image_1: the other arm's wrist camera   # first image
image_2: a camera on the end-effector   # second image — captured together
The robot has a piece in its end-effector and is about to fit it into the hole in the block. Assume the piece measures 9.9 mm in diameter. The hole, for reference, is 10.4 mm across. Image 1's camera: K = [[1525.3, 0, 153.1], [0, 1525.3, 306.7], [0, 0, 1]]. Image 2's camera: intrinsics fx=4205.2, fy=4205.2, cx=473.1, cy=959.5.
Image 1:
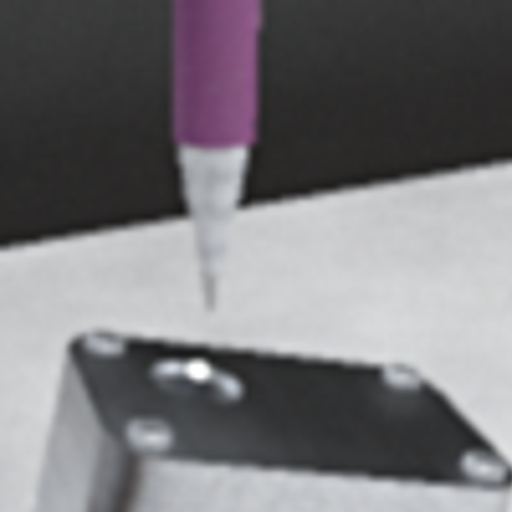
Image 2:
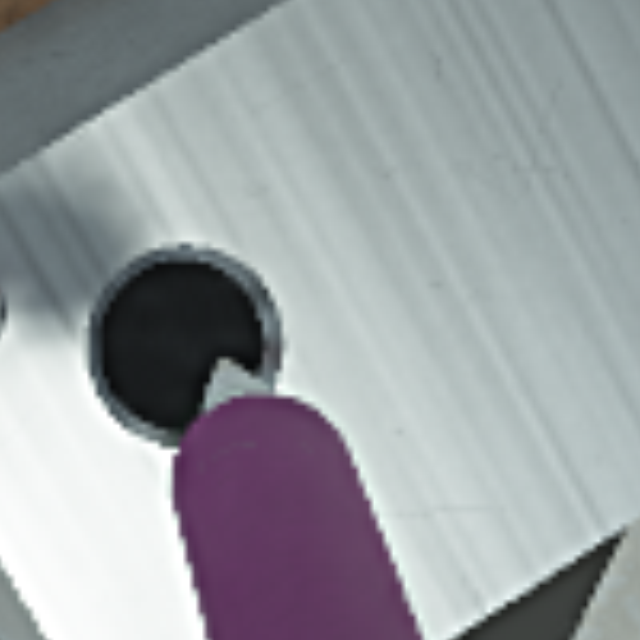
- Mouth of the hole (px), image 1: (195, 382)
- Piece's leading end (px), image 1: (210, 310)
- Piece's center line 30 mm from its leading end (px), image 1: (214, 85)
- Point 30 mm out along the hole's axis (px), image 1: (247, 164)
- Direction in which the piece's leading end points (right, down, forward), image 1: [0.00, 0.91, 0.42]
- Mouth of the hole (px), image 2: (185, 347)
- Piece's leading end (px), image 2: (224, 367)
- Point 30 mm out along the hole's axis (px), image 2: (322, 405)
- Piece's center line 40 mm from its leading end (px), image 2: (293, 580)
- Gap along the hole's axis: 0.010 m
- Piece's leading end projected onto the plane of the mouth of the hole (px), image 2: (182, 348)
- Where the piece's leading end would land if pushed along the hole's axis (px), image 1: (193, 381)
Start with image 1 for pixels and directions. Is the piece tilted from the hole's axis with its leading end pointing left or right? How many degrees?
Right, 11°
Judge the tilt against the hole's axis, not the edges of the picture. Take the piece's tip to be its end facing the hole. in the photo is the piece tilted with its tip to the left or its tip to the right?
right
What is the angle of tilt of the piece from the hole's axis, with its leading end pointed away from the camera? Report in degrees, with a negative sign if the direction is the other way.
7
